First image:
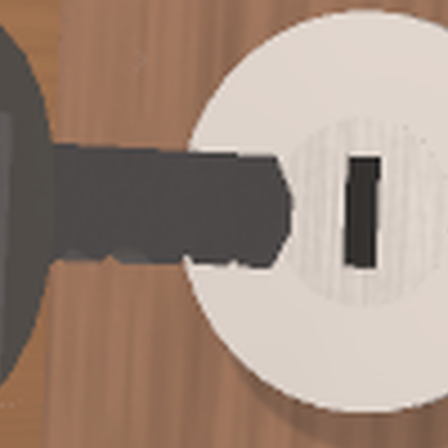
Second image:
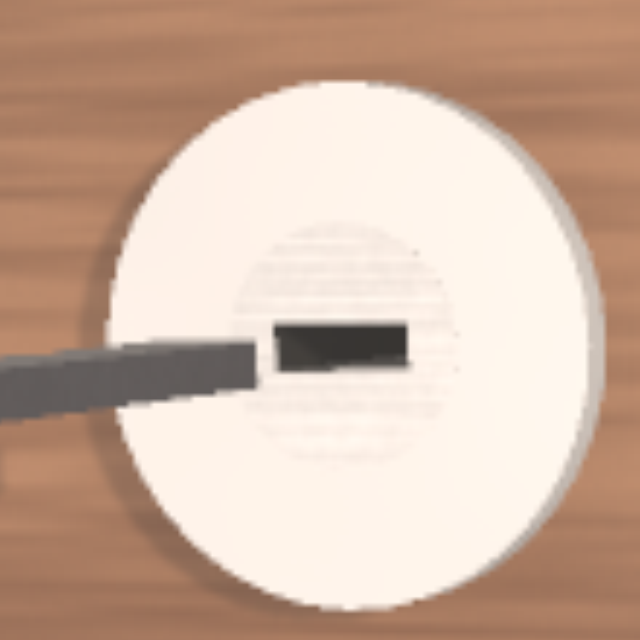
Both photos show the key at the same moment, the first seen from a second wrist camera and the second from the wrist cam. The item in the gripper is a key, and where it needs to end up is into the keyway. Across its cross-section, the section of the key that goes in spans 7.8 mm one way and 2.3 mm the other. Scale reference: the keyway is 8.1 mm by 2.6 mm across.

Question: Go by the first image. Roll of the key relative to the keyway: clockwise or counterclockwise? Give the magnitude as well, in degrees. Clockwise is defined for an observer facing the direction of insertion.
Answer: 0 degrees
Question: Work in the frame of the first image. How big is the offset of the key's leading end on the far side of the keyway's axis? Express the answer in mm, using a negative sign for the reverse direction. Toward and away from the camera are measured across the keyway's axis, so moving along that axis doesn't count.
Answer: 0
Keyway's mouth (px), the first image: (361, 212)
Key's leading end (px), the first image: (276, 213)
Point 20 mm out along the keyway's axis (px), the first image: (246, 212)
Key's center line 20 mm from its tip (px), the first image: (139, 213)
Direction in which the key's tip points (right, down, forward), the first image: [0.31, -0.01, 0.95]
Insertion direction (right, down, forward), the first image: [0.31, -0.01, 0.95]
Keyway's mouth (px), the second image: (341, 346)
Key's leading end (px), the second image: (214, 362)
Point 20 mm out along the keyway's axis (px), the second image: (172, 366)
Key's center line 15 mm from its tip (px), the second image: (70, 379)
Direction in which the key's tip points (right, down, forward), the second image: [0.38, -0.07, 0.92]
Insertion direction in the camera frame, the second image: [0.38, -0.07, 0.92]
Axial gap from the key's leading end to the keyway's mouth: 15 mm
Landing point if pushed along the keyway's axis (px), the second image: (340, 347)
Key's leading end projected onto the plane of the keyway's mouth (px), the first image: (362, 213)
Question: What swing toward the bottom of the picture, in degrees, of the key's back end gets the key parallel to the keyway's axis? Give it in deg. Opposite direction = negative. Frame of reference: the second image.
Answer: 0
